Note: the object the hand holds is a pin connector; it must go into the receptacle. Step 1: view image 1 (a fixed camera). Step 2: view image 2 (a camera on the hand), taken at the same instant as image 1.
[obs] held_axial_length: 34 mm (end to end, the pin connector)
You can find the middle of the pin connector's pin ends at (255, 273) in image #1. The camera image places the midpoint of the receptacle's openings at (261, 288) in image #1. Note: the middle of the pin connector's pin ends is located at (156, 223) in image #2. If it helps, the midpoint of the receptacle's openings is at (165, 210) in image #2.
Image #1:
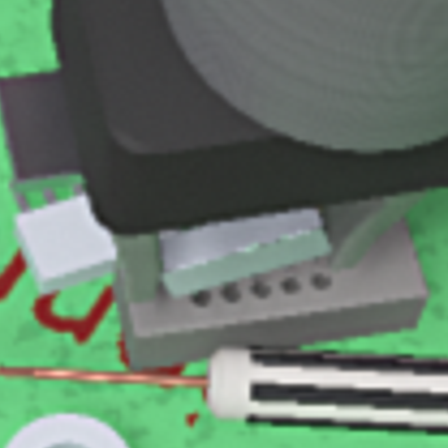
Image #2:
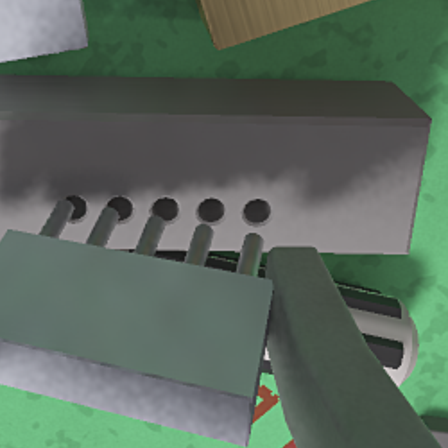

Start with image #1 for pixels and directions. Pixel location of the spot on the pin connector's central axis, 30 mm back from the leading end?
(238, 239)
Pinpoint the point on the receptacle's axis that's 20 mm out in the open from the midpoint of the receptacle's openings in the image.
(271, 250)
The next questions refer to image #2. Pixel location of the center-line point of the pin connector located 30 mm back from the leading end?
(100, 359)
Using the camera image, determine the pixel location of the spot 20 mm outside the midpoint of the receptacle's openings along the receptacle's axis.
(176, 274)
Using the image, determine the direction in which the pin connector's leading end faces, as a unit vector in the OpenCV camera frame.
[0.32, -0.47, 0.82]
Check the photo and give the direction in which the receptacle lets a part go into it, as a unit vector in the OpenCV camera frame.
[0.01, -0.34, 0.94]
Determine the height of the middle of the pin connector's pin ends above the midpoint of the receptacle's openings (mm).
6.7 mm
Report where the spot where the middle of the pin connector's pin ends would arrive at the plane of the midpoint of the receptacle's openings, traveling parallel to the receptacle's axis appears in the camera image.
(153, 204)
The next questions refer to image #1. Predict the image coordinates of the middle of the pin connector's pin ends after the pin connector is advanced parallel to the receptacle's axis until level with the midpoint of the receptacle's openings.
(252, 285)
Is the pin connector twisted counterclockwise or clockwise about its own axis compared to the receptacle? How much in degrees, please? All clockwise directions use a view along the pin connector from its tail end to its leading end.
Counterclockwise, 1°
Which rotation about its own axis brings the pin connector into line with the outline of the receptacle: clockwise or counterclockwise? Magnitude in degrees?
Clockwise, 1°
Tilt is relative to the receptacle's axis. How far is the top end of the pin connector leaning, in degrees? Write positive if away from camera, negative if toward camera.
-17°
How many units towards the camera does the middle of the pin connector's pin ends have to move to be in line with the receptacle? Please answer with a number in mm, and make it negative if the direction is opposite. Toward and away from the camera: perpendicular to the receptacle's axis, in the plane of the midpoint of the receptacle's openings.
+0.3
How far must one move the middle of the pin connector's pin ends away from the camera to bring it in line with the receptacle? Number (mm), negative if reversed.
-0.3
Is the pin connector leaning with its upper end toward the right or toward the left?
Its upper end is leaning toward the left.
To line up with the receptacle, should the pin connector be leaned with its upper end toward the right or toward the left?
Its upper end should be leaned toward the right.
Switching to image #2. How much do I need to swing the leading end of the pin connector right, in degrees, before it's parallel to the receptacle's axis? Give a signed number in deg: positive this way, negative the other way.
-19
